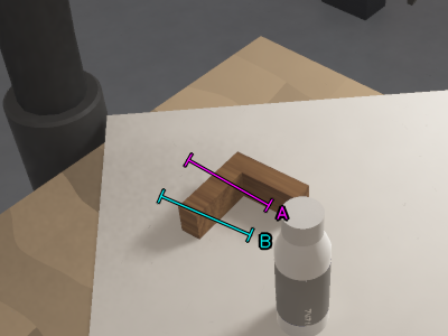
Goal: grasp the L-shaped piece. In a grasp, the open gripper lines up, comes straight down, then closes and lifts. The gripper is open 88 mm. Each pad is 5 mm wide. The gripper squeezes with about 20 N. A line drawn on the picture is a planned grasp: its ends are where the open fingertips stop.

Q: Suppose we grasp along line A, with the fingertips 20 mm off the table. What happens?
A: It's held firmly, and lifts cleanly.
